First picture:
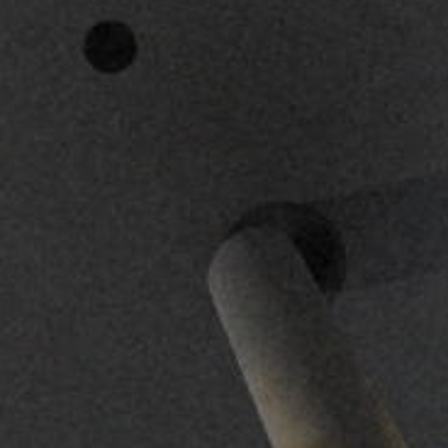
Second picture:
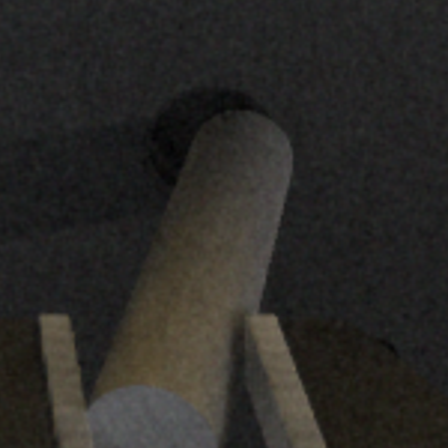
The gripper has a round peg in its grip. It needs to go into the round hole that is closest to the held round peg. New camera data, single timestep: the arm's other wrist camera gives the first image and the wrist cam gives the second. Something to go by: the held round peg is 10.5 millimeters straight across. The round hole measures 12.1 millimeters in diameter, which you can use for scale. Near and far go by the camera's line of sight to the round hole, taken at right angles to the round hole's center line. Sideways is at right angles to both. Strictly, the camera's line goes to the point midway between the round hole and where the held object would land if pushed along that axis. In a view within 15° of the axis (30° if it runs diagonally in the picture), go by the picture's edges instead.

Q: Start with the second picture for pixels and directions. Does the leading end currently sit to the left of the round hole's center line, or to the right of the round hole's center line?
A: right
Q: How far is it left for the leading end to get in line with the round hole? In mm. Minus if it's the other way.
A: +3
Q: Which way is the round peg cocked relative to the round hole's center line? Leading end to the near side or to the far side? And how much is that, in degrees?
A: far side, 10 deg
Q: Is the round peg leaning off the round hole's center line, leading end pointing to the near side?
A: no
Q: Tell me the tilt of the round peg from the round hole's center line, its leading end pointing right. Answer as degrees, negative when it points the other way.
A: +13
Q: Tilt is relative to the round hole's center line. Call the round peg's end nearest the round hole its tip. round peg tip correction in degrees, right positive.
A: -13
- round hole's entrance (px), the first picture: [283, 264]
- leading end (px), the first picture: [255, 273]
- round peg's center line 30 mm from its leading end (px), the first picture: [318, 406]
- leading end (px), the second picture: [241, 158]
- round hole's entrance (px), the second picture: [209, 149]
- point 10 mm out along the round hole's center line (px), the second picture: [224, 189]
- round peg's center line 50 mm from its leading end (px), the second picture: [177, 357]
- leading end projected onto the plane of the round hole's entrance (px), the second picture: [237, 148]
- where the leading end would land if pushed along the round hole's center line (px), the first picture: [256, 265]
